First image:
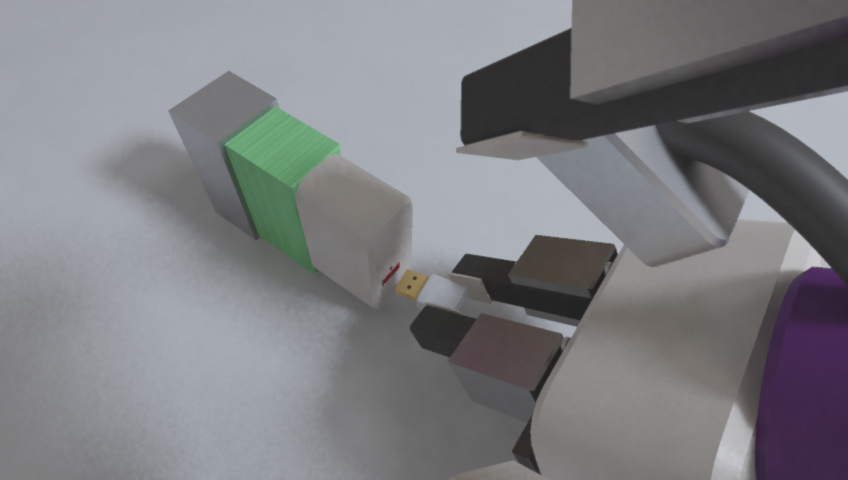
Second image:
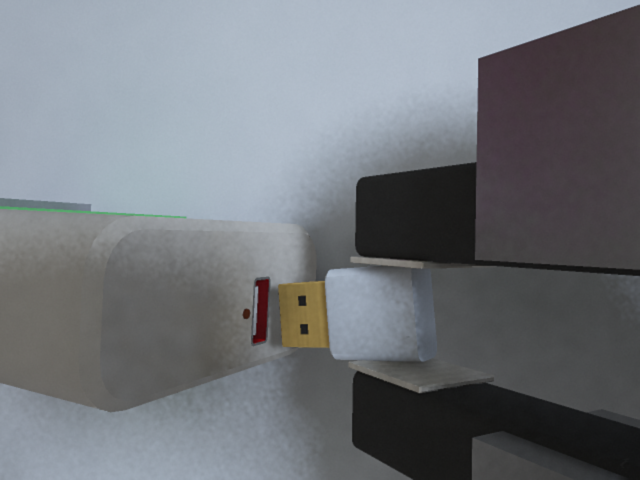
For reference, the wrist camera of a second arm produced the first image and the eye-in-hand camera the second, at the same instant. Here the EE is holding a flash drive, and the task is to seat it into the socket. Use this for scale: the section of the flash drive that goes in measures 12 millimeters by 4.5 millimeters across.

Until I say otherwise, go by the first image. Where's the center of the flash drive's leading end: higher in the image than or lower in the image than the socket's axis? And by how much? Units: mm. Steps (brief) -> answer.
Leading end at (401, 281), socket at (390, 274)
Gap along the axis ≈ 6.0 mm
Pushed straight in, it lands at (390, 274)
Its miss has a component of 0.1 px toward the top of the picture
Scale that way ≈ 2.2 px/mm
Offset = 0.1 / 2.2 = 0.0 mm
=> 0.0 mm

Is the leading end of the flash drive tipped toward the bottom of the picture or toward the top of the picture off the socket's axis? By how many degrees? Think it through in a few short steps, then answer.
Leading end at (401, 281)
20 mm back along its center line: (440, 296)
If it were straight, that would be at (437, 304)
The difference has a component of 8.5 px toward the top of the picture
At about 2.28 px/mm, that's 8.5 / 2.28 = 3.7 mm
Its back end leans asin(3.7 / 20) = 11° that way, so its leading end points toward the bottom of the picture
=> Down, 11°

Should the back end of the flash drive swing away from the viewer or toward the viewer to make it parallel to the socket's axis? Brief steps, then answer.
If it were straight, the flash drive would be seen about 72° from end-on
It's seen about 69° from end-on
Its back end leans 72 - 69 = 3° toward the viewer, so its leading end points away from the viewer
=> Away

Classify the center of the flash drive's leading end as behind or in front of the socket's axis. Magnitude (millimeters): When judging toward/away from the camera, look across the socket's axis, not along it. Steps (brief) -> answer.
The first image: leading end at (401, 281), socket at (390, 274)
The second image: leading end at (286, 314), socket at (260, 310)
Let g be the gap along the axis, d the offset away from the first image's camera, and s the offset downward in the first image
s ≈ -0.1 mm
In the first image it looks 5.7 mm out along the axis: 0.94 g + 0.33 d = 5.7
In the second image it looks 0.0 mm across the axis (down is positive): -0.57 d + 0.82 s = 0.0
Solving: g = 6.1 mm, d = -0.1 mm
=> In front, 0.1 mm
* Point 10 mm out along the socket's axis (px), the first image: (408, 285)
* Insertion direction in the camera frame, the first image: [-0.81, -0.50, 0.32]
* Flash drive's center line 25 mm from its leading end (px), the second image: (401, 311)
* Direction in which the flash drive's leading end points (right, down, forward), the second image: [-0.82, 0.10, 0.57]
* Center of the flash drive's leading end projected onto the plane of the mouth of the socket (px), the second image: (260, 310)

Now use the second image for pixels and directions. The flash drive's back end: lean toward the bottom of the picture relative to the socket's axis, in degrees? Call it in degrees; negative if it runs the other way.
-7

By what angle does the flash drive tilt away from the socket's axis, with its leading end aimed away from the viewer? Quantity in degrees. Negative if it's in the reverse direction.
9

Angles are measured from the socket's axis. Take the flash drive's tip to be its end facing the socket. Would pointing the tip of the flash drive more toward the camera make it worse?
No
